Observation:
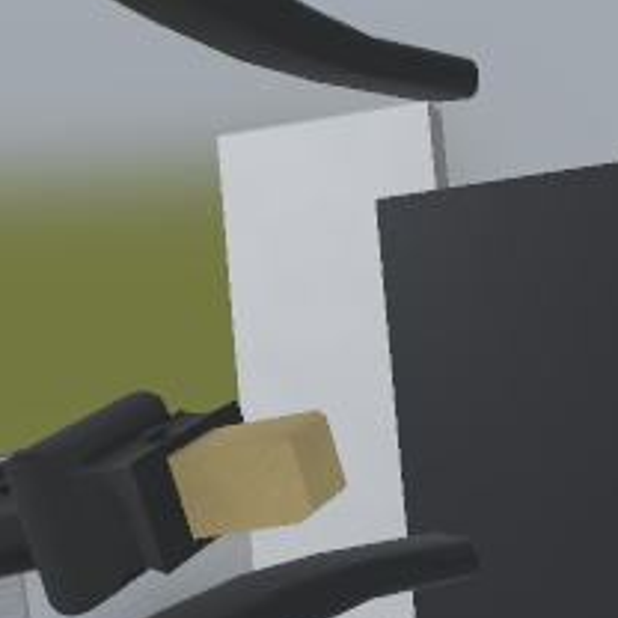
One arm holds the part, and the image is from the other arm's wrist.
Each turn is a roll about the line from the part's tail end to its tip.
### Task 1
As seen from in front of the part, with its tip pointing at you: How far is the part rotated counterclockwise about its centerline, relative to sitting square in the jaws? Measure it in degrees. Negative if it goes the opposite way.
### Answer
18
